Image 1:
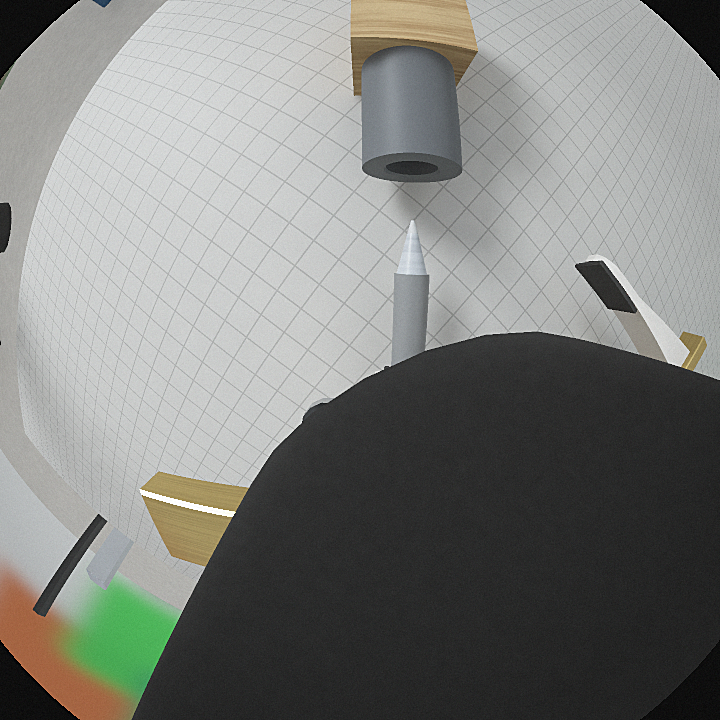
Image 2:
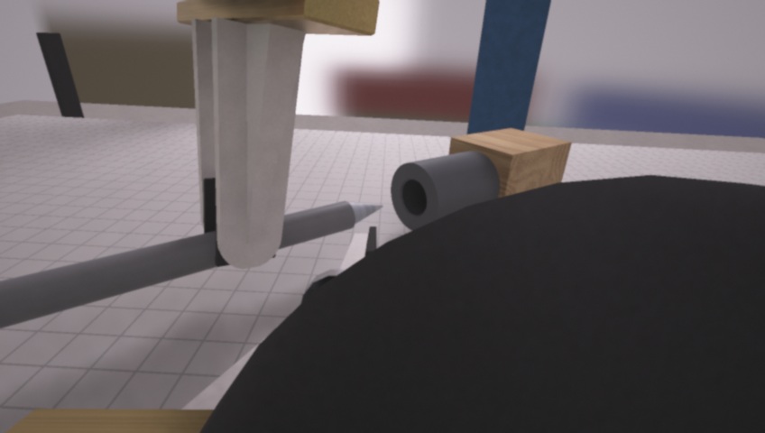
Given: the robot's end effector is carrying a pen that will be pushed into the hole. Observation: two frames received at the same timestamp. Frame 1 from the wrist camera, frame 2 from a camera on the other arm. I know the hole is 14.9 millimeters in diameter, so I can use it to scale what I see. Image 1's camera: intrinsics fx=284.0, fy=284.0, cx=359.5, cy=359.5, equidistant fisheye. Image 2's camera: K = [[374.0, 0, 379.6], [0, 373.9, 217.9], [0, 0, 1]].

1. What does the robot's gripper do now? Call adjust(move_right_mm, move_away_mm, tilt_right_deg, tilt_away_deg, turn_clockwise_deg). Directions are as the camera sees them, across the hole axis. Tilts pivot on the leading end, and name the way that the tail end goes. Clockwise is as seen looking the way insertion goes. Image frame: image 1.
adjust(-0.1, 0.0, 0, 0, 0)
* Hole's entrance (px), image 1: [412, 169]
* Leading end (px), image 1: [412, 220]
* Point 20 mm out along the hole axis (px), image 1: [412, 235]
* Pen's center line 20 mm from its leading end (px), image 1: [411, 288]
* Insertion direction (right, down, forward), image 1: [0.00, -0.94, -0.34]
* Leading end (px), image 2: [382, 205]
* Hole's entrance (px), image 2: [412, 198]
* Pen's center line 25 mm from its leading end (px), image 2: [324, 220]
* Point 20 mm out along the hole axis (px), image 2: [372, 208]
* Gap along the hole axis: 15.6 mm
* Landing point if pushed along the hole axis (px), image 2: [413, 197]
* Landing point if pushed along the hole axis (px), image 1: [412, 169]
